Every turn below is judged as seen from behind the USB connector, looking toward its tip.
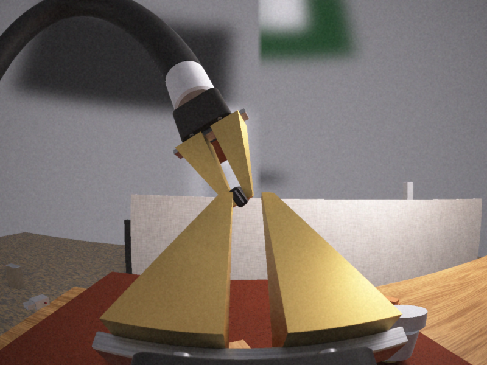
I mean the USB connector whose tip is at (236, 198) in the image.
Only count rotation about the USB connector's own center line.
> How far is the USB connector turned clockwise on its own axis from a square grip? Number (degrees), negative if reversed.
7
